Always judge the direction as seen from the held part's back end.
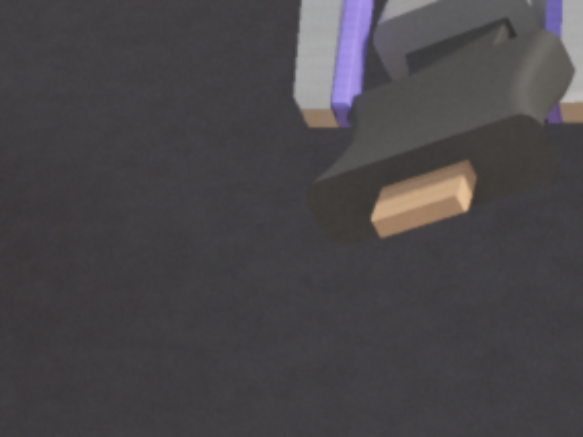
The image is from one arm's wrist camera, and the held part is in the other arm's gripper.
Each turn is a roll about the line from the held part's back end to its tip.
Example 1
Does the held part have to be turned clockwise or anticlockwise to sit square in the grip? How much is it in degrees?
19 degrees anticlockwise
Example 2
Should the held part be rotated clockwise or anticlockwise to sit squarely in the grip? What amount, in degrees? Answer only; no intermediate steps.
19 degrees anticlockwise
